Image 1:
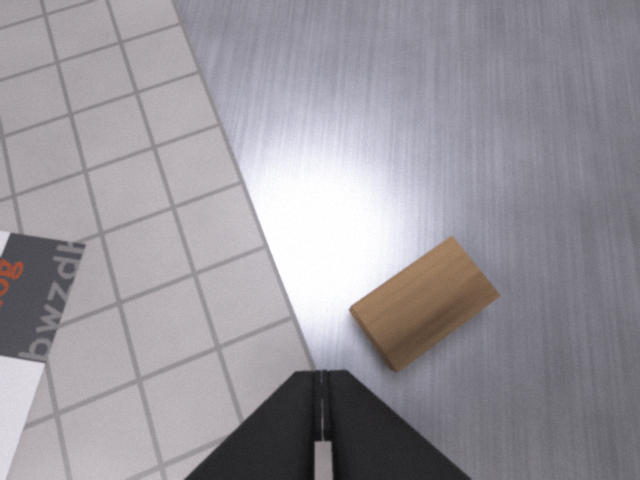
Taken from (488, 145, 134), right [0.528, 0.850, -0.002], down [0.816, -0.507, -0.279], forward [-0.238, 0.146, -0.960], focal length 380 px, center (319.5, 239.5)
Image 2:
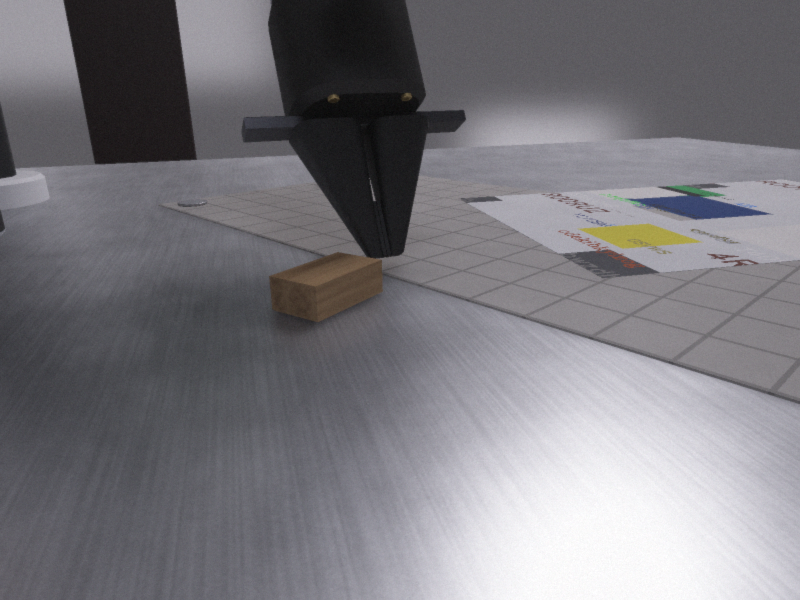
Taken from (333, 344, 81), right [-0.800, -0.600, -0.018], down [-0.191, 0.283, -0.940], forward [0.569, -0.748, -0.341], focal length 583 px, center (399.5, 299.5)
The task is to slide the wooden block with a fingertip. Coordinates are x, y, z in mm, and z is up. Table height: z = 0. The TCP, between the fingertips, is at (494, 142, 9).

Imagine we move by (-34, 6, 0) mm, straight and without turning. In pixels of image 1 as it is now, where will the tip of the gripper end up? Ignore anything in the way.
(283, 272)

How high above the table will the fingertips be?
9 mm

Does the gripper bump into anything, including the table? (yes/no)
no

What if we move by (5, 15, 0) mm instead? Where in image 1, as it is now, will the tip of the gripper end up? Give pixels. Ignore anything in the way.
(370, 361)

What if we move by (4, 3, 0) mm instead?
(336, 382)
